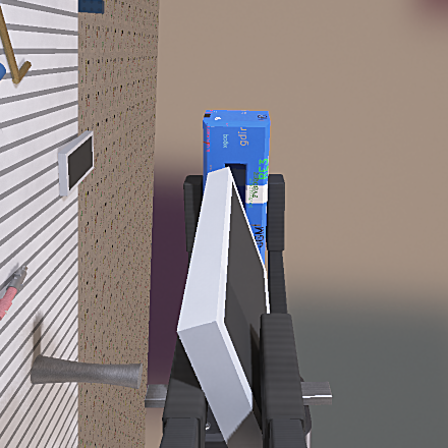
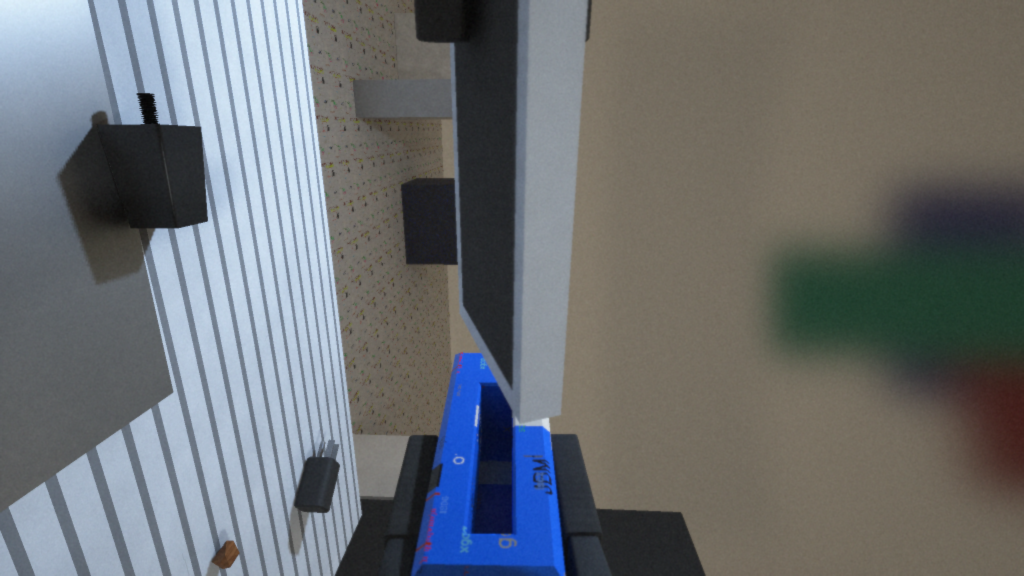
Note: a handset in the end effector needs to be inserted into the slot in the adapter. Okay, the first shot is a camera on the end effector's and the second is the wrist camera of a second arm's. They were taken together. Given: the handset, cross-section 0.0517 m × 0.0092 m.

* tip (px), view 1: (238, 224)
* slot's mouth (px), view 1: (234, 216)
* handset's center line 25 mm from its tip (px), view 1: (237, 253)
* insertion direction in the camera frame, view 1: [-0.01, -0.31, 0.95]
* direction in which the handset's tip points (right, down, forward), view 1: [-0.01, -0.31, 0.95]
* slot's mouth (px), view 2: (493, 443)
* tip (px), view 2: (501, 355)
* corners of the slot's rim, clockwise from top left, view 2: (480, 383), (512, 384), (513, 532), (466, 531)
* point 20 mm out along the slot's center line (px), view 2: (493, 379)
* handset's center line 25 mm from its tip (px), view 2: (501, 263)
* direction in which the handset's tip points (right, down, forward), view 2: [0.00, 0.91, 0.41]
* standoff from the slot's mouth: 22.1 mm
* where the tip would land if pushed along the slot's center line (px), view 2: (501, 425)
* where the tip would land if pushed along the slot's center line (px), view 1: (238, 202)

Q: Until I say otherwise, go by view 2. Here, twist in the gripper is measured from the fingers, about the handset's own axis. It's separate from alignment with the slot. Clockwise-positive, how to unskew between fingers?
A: +19°

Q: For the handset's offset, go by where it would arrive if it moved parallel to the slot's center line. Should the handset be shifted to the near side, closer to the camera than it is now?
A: Yes

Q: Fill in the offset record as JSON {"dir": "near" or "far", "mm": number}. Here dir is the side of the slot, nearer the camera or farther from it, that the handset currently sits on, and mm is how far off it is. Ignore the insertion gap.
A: {"dir": "far", "mm": 7.1}

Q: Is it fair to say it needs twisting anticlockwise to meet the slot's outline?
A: No

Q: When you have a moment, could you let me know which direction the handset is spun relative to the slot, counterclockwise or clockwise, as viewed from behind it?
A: Counterclockwise

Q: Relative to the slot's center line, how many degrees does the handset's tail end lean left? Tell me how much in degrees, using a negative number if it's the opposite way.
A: 0

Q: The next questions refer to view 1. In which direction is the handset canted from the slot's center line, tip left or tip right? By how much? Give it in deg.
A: 0°
